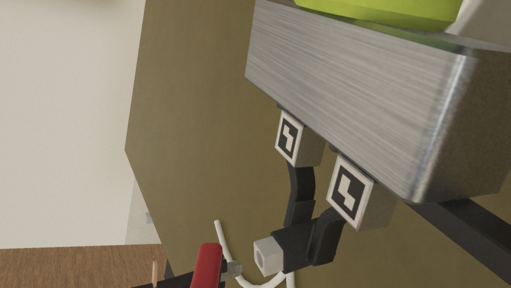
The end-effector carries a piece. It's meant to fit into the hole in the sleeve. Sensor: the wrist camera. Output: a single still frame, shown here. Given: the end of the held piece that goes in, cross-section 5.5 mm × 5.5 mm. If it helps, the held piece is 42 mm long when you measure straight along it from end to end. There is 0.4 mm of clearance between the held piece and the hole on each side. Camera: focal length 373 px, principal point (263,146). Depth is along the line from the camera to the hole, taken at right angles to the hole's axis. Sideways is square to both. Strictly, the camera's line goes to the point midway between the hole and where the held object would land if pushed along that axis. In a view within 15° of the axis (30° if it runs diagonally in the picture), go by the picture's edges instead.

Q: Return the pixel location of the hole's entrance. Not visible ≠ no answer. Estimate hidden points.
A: (259,259)
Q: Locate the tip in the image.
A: (239,267)
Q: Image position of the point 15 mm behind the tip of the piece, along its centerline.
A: (201,279)
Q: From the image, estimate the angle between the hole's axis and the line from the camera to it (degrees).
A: 74
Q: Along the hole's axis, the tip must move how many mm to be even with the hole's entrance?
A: 7 mm
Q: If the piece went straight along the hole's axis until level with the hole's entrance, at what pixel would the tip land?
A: (257,261)
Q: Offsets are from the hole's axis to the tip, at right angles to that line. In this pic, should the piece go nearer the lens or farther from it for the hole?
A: Nearer
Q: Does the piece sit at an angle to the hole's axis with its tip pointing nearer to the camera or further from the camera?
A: Further
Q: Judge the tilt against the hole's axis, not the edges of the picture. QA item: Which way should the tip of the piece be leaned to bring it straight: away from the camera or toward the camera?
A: The tip should be leaned 11° toward the camera.
